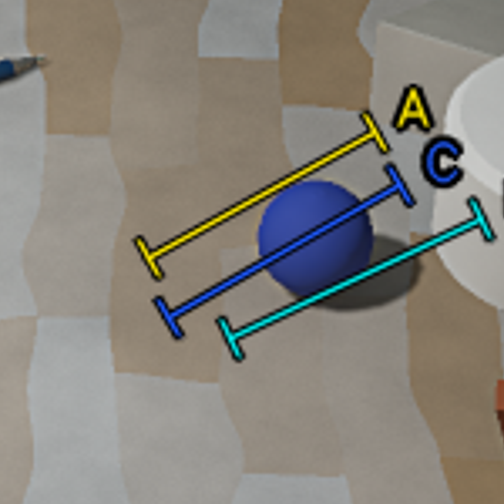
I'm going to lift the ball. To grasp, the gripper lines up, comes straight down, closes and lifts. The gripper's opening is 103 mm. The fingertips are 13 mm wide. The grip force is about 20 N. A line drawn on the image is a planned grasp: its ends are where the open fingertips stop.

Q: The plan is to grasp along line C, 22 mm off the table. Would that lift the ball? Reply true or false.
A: true
